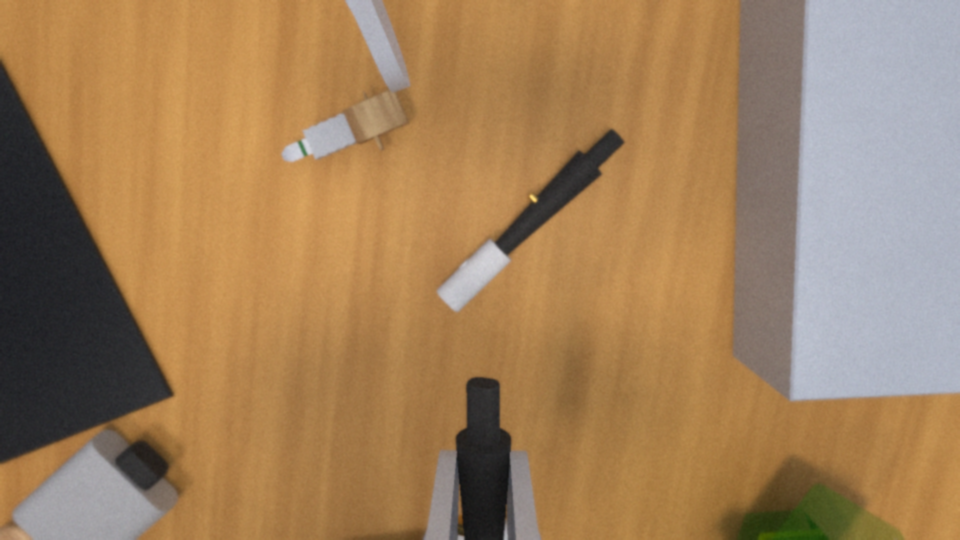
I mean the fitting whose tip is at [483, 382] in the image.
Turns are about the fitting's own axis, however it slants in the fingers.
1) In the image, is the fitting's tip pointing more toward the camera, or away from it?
Toward
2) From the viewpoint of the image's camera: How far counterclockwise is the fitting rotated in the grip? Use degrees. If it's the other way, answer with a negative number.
-18
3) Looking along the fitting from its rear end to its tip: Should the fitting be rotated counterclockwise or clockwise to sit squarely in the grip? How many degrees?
Clockwise, 18°
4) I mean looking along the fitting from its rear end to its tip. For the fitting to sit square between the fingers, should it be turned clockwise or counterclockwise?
Clockwise
